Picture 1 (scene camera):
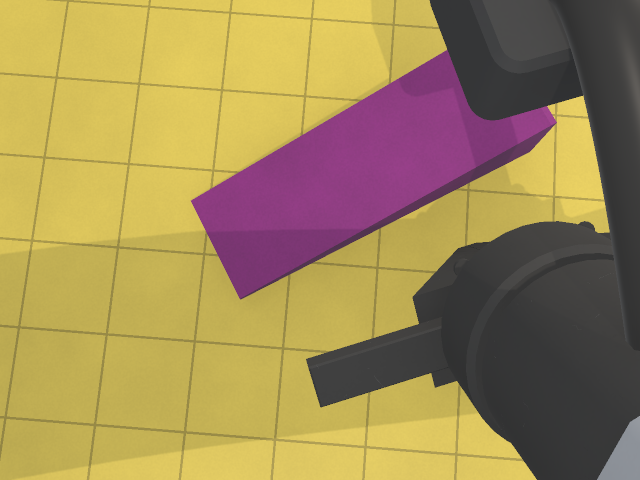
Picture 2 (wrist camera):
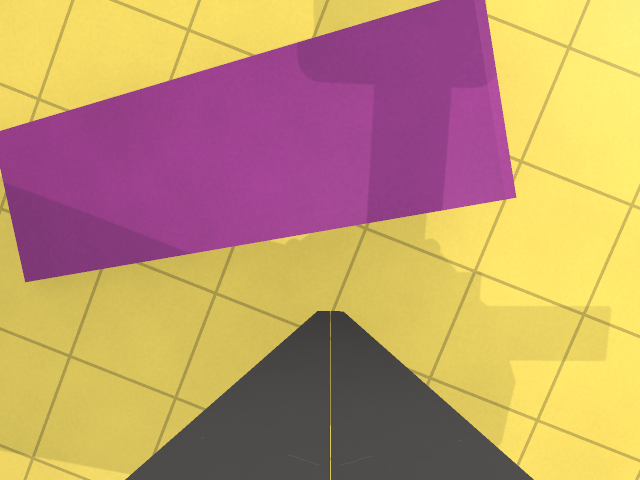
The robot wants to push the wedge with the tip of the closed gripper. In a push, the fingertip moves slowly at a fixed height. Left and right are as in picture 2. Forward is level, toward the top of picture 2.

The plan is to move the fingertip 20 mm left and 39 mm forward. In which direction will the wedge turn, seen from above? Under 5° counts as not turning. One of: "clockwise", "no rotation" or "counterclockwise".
clockwise

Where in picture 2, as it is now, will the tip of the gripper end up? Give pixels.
[247, 162]
